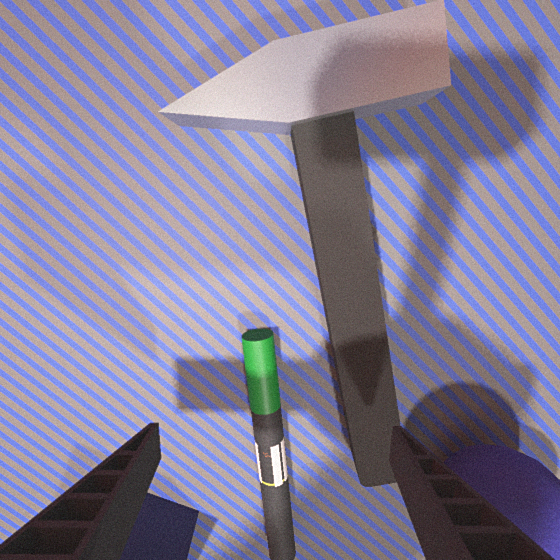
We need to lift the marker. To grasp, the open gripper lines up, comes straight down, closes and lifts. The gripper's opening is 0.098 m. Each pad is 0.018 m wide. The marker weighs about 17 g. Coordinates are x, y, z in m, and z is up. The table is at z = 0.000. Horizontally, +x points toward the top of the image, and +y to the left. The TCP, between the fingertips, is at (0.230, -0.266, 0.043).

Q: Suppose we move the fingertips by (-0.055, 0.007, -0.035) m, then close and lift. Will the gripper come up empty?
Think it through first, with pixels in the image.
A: Open fingertips: (177, 480) and (352, 483)
Their height above the table: 0.008 m
Way in: clear.
The fingers overlap it by 0.008 m from their tips.
Width at the pads: 0.016 m
Once gripped, the pads press on it head-on.
Weight: about 17 g
Center of mass: (271, 452), 0.020 m horizontally from the middle of where it's gripped
The pads can hold that.
Answer: No

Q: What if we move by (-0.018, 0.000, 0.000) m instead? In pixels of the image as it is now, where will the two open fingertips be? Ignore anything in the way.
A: (163, 475) and (387, 479)

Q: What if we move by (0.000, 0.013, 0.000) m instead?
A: (130, 440) and (361, 443)

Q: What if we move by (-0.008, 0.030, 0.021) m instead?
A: (62, 497) and (326, 501)
